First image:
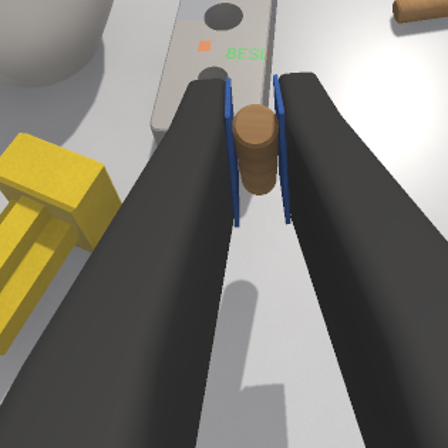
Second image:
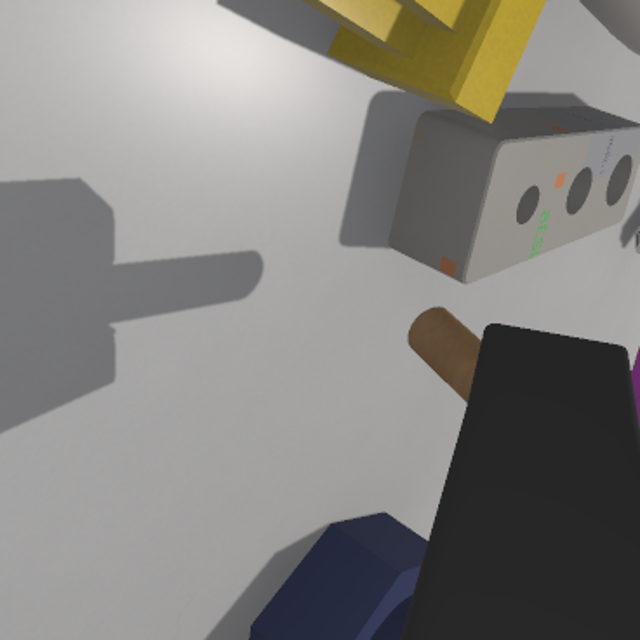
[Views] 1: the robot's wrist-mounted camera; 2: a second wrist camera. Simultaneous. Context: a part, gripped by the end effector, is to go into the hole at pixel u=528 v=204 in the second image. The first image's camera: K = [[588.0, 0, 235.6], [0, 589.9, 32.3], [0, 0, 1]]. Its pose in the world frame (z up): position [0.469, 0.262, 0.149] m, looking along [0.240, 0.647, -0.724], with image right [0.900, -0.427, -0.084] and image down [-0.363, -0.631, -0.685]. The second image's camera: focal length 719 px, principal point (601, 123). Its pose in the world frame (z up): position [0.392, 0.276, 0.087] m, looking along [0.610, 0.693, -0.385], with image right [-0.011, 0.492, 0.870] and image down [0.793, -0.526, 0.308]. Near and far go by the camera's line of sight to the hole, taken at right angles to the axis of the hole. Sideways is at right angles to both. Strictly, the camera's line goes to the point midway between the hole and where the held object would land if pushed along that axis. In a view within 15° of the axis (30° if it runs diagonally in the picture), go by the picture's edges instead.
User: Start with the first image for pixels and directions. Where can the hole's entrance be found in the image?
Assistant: (212, 78)
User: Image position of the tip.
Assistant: (259, 178)
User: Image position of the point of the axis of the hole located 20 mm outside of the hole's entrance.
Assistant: (204, 30)
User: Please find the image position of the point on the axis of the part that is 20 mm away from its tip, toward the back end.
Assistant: (257, 154)
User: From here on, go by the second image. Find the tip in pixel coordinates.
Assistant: (426, 326)
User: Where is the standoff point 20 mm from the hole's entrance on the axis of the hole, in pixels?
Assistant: (610, 239)
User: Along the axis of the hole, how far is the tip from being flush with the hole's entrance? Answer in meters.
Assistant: 0.0039 m
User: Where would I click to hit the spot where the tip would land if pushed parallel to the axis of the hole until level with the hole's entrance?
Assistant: (409, 316)
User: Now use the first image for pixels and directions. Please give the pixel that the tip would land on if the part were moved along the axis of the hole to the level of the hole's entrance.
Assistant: (260, 186)
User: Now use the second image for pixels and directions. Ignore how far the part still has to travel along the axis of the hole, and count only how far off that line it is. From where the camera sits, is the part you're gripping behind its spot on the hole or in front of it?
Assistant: In front
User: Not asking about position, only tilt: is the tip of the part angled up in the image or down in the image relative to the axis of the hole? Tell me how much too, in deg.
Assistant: up, 9°
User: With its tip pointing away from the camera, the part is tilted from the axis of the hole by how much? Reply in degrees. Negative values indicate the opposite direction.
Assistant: 13
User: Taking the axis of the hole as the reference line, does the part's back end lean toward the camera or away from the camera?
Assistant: toward
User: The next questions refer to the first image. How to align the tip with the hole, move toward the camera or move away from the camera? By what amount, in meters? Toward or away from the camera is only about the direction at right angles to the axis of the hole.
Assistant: away, 0.0358 m
